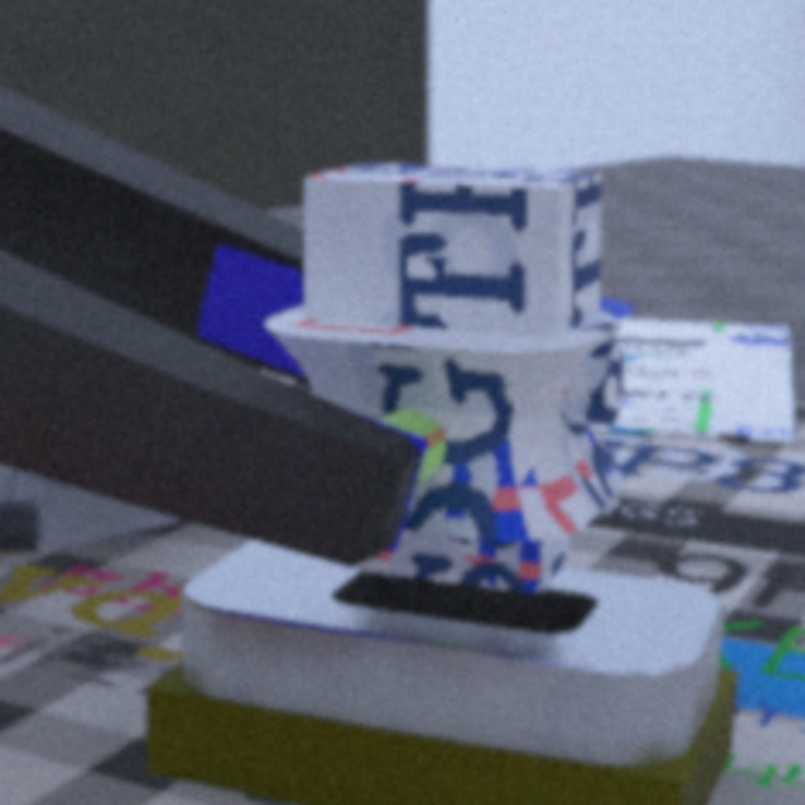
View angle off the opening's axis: 70 deg
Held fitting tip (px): (451, 566)
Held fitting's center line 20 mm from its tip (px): (454, 377)
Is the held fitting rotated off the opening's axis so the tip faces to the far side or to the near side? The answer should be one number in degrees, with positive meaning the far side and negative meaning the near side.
0
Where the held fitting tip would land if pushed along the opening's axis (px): (449, 603)
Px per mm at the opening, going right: 9.5
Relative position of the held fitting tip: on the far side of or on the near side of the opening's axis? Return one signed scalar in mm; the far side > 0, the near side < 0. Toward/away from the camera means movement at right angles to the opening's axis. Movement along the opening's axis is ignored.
-1.5
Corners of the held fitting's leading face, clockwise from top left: (336, 566), (368, 542), (565, 566), (540, 593)
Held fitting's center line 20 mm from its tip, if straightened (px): (455, 378)
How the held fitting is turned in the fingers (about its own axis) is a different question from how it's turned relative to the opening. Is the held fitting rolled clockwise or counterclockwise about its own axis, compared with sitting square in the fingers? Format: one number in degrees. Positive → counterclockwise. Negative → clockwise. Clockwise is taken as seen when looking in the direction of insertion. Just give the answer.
0
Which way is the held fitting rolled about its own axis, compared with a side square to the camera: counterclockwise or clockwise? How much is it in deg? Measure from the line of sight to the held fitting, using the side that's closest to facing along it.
Clockwise, 19 deg
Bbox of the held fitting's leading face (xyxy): [336, 542, 565, 593]
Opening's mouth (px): (464, 599)
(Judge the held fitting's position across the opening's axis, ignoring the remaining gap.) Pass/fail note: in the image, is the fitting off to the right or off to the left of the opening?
Off to the left
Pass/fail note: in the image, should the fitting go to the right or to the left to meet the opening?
To the right
